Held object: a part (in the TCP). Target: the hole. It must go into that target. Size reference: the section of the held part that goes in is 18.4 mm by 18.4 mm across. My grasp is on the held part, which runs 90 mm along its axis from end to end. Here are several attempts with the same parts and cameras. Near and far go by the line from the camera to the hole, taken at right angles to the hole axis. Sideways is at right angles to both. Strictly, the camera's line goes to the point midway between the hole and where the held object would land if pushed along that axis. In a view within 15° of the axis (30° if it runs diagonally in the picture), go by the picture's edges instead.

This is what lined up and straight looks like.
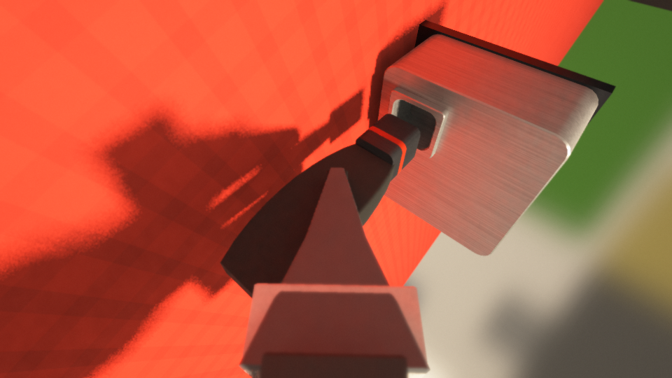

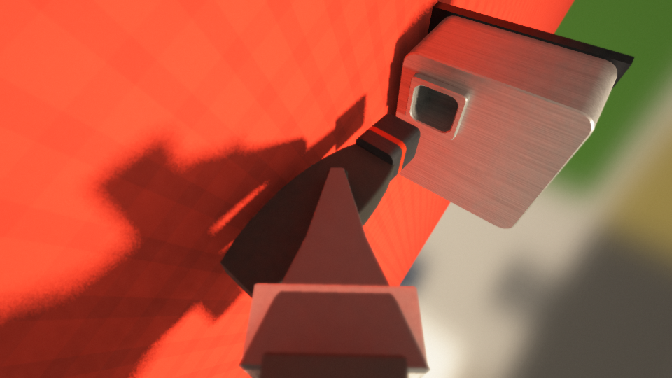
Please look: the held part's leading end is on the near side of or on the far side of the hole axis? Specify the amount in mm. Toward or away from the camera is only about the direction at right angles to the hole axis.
Far side, 1 mm
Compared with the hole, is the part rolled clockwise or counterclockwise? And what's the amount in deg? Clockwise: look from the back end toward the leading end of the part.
0 degrees
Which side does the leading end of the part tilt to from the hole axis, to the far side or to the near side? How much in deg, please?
Far side, 3 degrees
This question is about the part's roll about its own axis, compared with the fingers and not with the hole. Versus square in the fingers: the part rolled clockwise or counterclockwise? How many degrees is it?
0 degrees
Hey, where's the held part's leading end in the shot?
(400, 135)

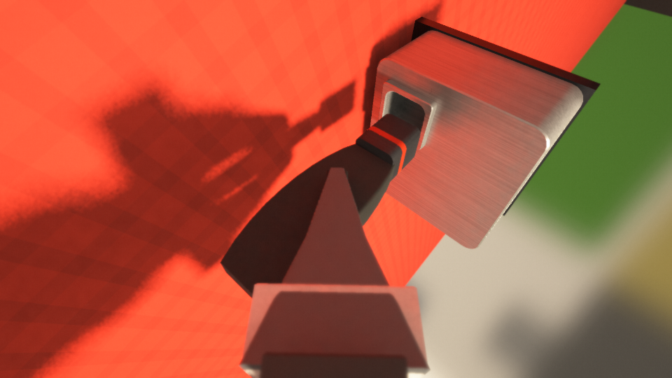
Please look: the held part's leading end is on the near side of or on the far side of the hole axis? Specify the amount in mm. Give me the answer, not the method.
Near side, 4 mm
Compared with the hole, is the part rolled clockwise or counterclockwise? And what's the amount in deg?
0 degrees
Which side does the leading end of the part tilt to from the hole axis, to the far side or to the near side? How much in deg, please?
Far side, 1 degree
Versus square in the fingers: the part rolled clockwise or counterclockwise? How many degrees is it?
0 degrees
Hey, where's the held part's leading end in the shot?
(400, 135)

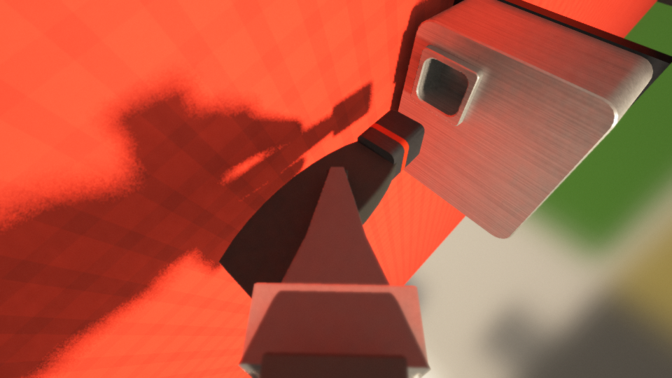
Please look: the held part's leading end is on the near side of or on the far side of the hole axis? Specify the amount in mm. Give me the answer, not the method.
Far side, 11 mm
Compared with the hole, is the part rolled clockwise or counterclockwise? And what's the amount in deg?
Counterclockwise, 2 degrees
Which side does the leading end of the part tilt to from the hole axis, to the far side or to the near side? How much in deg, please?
Near side, 2 degrees
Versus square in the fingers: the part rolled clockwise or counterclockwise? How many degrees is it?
0 degrees
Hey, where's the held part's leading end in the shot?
(405, 132)

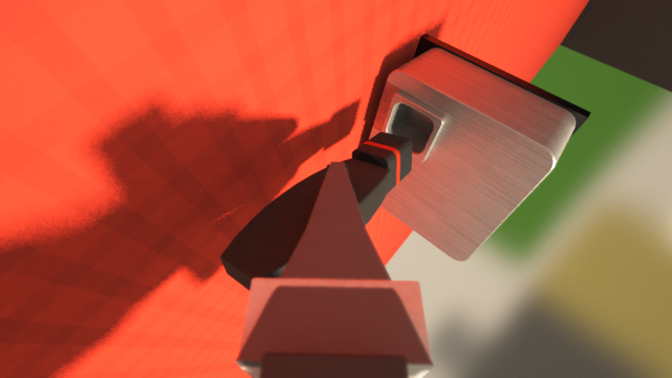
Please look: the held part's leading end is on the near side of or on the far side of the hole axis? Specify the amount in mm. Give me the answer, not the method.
Far side, 5 mm
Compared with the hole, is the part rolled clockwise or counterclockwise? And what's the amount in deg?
Counterclockwise, 21 degrees
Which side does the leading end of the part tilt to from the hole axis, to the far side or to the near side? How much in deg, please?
Far side, 3 degrees
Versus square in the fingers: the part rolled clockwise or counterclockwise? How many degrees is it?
Counterclockwise, 15 degrees
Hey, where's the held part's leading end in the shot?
(395, 151)

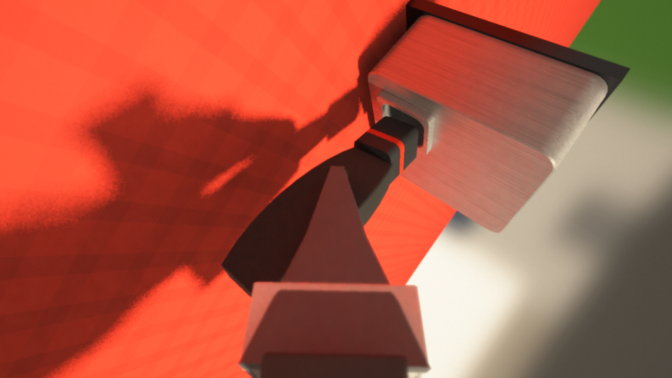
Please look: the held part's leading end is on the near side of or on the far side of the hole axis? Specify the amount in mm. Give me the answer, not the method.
Far side, 1 mm
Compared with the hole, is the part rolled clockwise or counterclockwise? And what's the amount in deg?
Counterclockwise, 8 degrees
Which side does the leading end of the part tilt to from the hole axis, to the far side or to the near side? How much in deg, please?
Far side, 18 degrees
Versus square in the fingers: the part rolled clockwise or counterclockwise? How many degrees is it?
Counterclockwise, 8 degrees
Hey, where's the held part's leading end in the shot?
(400, 137)

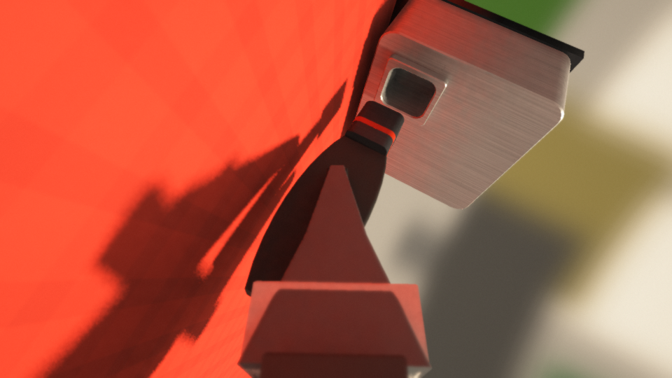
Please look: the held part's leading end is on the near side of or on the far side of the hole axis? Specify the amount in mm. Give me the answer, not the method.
Far side, 8 mm
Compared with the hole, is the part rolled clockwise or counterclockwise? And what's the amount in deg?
Counterclockwise, 1 degree
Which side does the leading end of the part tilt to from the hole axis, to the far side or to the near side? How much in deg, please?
0 degrees
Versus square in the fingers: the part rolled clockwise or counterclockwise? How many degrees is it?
Clockwise, 10 degrees
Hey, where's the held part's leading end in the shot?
(381, 121)

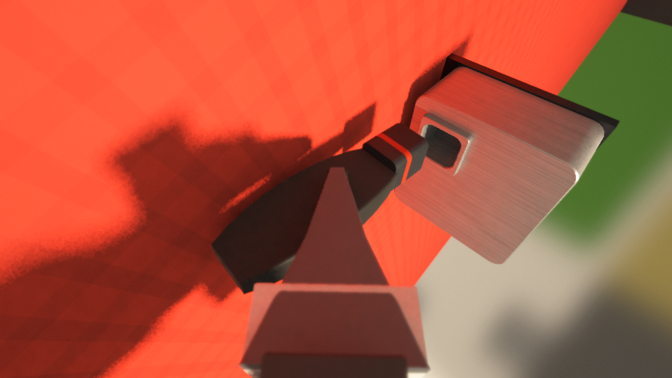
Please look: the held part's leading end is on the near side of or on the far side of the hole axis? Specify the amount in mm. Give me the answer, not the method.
Near side, 16 mm
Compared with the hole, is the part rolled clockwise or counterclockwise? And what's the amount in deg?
0 degrees
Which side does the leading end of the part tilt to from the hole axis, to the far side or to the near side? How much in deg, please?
0 degrees
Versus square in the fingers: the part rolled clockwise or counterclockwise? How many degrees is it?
0 degrees
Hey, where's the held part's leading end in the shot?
(409, 146)
